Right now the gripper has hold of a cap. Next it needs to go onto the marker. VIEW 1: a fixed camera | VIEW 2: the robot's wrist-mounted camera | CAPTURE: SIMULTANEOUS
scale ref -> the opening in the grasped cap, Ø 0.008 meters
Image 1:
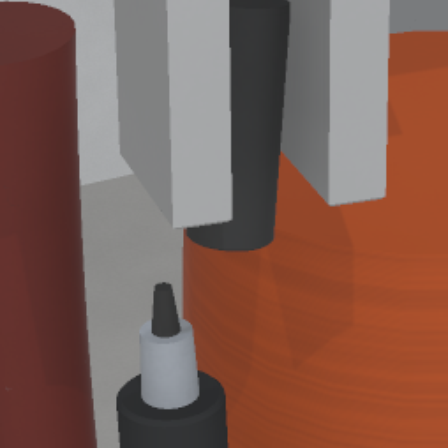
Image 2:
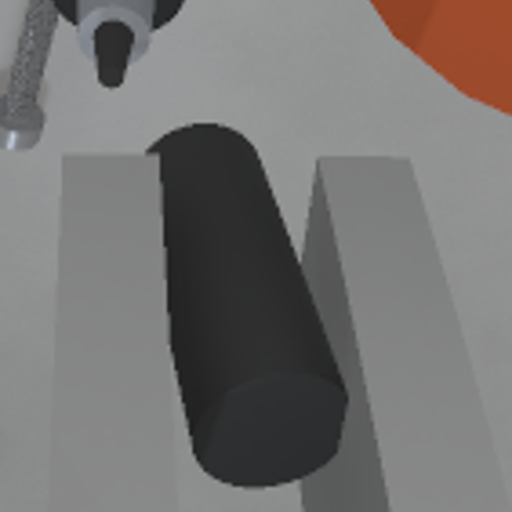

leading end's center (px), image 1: [229, 237]
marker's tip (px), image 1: [163, 286]
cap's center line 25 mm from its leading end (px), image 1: [243, 29]
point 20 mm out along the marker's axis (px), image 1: [152, 135]
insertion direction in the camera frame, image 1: [0.05, 0.87, 0.49]
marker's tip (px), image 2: [110, 77]
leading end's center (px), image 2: [197, 176]
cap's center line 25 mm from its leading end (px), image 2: [262, 393]
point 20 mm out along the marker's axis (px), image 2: [99, 245]
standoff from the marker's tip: 7.2 mm
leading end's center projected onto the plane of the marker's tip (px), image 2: [196, 120]
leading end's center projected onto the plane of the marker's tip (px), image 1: [232, 290]

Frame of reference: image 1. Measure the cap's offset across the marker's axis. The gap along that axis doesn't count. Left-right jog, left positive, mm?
8.2 mm

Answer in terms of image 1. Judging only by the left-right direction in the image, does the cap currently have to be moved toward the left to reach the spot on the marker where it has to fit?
Yes

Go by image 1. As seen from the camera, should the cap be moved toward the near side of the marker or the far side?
far

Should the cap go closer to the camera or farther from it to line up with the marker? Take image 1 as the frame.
Farther

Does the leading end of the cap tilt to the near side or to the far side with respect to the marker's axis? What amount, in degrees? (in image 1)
near side, 9 degrees

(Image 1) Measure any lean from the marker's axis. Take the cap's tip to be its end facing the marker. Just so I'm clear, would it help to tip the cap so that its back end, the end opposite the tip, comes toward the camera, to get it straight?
Yes

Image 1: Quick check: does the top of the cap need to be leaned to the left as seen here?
Yes.

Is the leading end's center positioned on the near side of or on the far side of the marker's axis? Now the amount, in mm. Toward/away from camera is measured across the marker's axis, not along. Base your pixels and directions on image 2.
far side, 4.3 mm

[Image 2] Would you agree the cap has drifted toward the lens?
No
